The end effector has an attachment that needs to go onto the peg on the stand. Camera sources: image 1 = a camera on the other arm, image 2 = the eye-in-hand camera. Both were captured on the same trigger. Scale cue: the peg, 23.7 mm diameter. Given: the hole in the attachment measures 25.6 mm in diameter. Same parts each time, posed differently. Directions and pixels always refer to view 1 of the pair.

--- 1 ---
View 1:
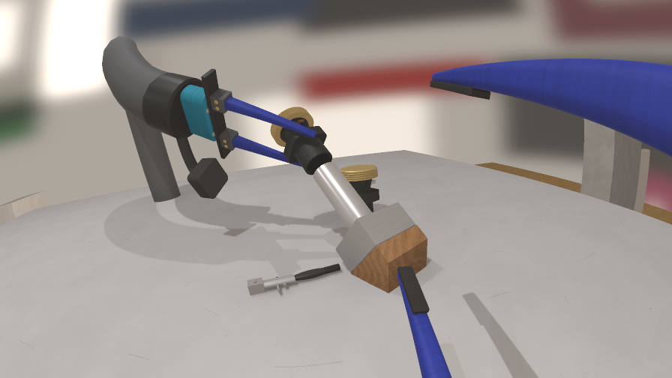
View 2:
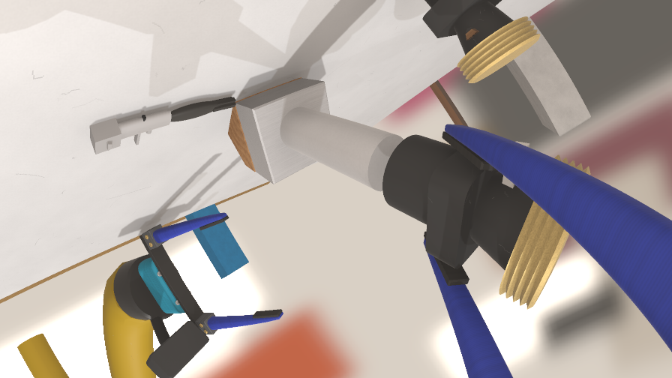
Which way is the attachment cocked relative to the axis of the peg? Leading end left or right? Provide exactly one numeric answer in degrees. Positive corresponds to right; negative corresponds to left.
0
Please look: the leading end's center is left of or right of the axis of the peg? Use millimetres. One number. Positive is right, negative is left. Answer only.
+0.1
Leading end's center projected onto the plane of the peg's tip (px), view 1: (324, 171)
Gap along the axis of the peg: 9.6 mm

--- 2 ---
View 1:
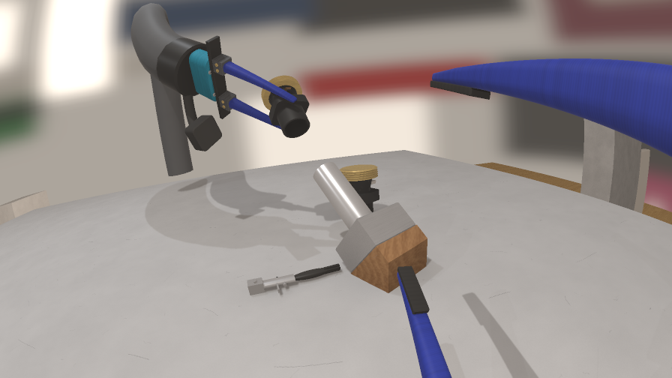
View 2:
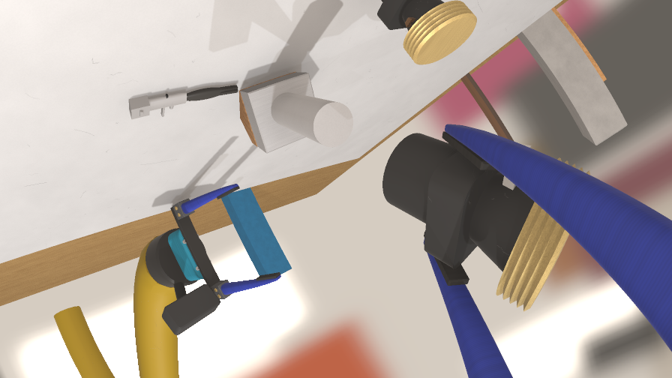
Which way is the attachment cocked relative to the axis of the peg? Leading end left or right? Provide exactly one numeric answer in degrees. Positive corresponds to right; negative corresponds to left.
-10
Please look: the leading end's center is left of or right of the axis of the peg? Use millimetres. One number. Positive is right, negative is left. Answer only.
+3.1
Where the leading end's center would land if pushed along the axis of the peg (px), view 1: (325, 166)
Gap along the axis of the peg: 56.1 mm

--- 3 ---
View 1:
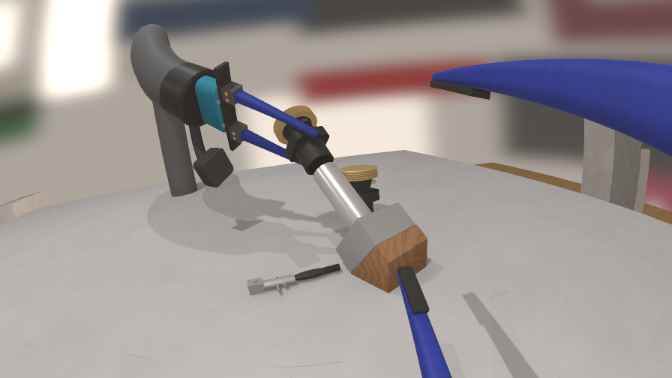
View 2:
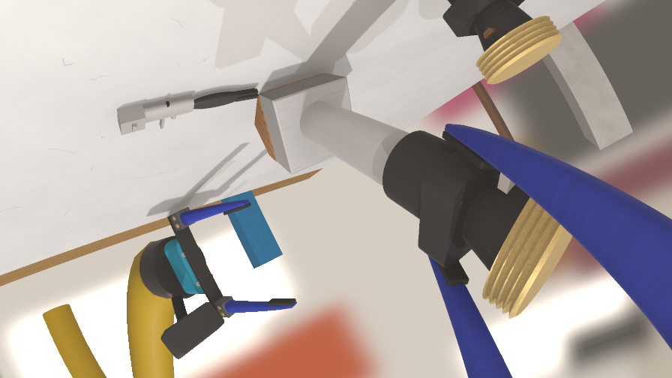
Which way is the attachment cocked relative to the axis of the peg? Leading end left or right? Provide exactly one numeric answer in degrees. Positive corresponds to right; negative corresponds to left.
-4
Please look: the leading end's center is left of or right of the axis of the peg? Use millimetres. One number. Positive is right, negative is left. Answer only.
+0.2
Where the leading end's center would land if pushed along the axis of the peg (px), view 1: (324, 171)
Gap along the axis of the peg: 8.3 mm

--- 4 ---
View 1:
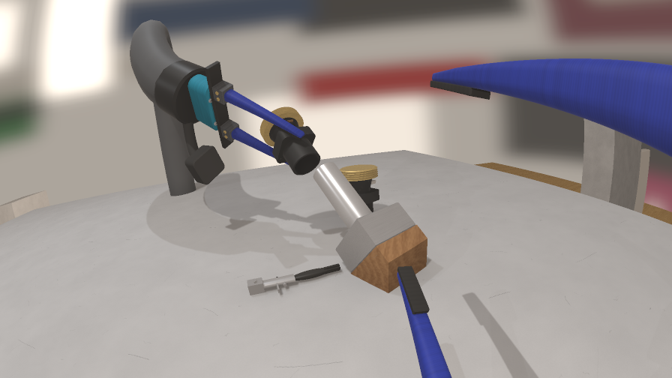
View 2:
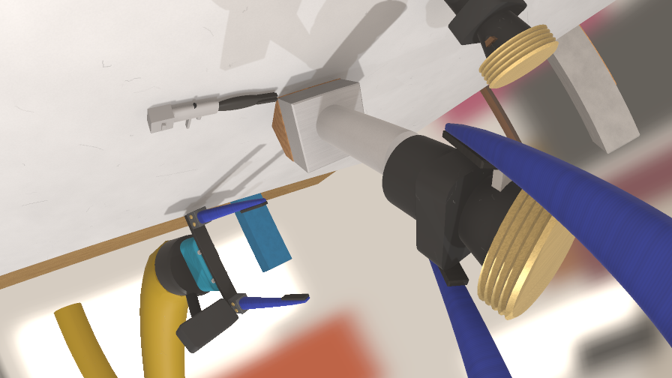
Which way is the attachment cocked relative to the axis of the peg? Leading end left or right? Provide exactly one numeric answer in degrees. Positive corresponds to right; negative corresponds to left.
-1
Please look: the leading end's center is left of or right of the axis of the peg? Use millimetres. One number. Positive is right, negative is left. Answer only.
-9.4
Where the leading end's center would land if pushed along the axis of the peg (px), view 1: (314, 175)
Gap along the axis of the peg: 14.7 mm
